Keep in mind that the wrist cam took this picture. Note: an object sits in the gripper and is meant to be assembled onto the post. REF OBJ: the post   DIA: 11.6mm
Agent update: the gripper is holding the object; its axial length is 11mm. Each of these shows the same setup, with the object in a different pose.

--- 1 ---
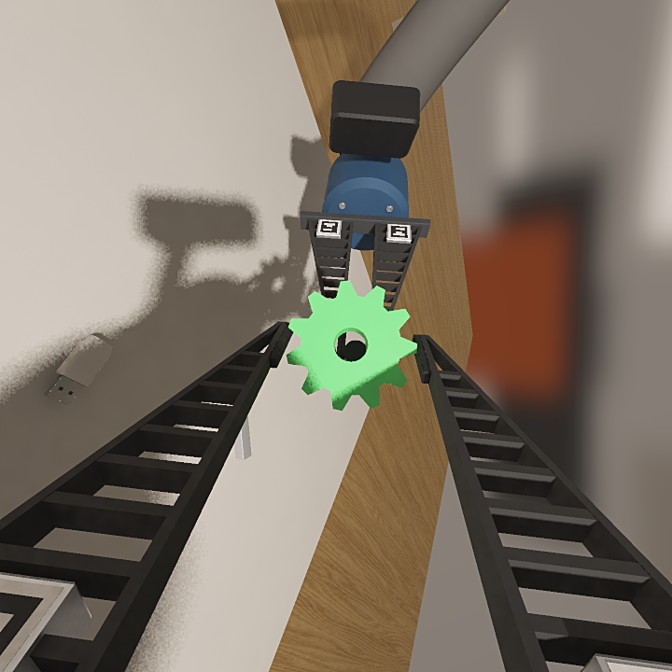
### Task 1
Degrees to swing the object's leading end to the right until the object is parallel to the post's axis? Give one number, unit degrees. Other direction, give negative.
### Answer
0
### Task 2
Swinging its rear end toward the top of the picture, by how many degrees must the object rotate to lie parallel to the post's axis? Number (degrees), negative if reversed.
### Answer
0
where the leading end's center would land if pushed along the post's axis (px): x=350, y=351
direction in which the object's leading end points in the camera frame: [0.04, 0.11, 0.99]

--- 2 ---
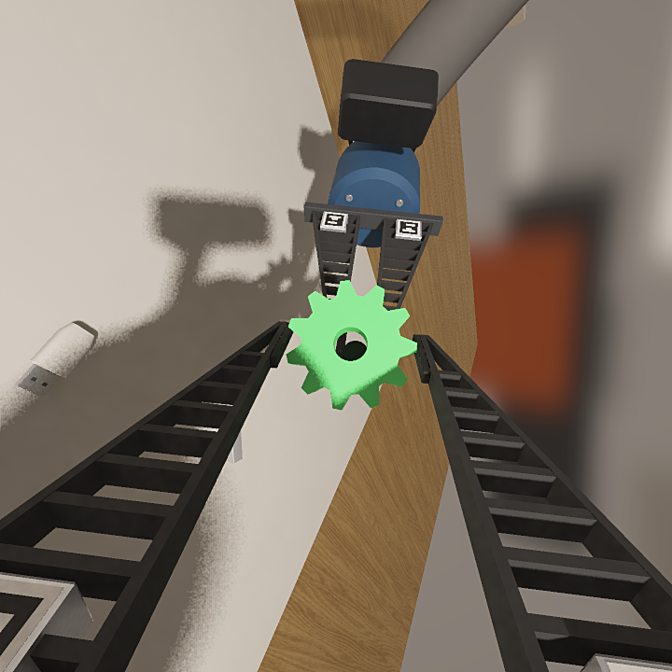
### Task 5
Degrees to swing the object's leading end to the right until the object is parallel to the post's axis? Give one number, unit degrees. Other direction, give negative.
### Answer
-1
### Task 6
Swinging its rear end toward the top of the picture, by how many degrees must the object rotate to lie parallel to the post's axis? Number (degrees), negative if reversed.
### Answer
-1
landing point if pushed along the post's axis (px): x=350, y=349
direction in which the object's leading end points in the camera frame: [0.05, 0.14, 0.99]

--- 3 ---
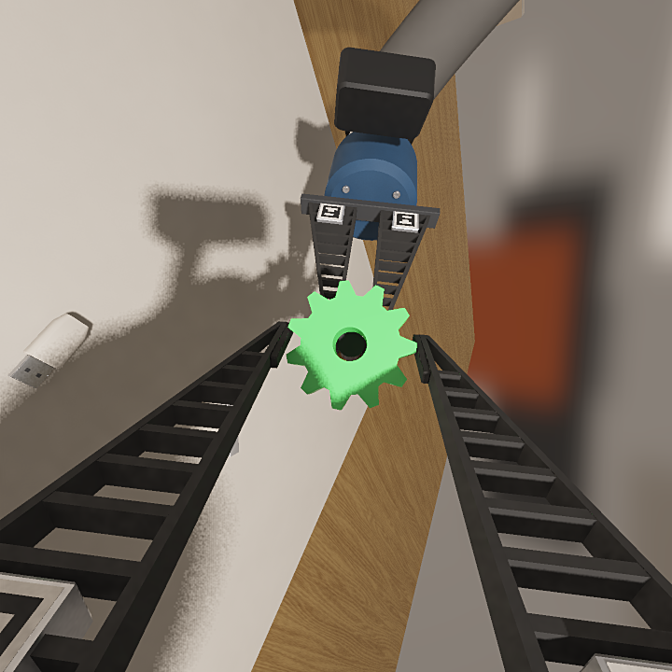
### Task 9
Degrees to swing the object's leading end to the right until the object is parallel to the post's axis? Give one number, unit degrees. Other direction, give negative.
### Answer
-3
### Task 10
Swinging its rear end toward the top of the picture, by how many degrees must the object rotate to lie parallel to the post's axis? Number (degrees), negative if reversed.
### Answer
-1
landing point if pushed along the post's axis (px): x=350, y=349
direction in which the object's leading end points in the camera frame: [0.09, 0.13, 0.99]
